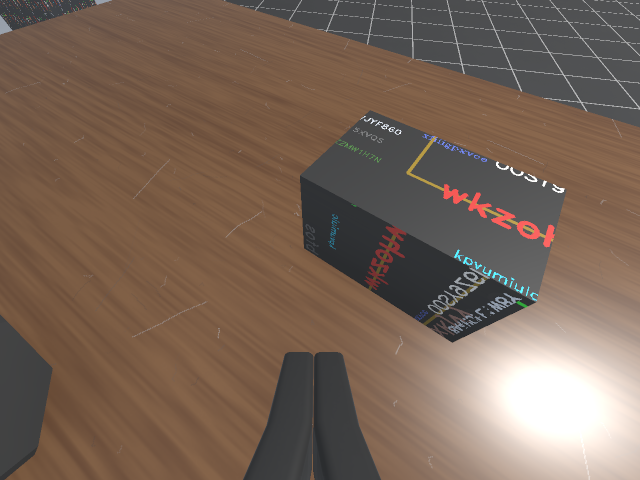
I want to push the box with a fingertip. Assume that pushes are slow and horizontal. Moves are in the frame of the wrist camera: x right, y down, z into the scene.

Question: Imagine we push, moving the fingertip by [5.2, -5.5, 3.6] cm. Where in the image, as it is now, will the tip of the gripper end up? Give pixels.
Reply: [423, 224]

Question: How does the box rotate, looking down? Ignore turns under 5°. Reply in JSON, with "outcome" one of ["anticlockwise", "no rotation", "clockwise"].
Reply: {"outcome": "anticlockwise"}

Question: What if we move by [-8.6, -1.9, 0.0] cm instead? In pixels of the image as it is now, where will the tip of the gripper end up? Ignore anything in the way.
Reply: [61, 320]

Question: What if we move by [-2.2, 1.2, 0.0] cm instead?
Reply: [248, 412]
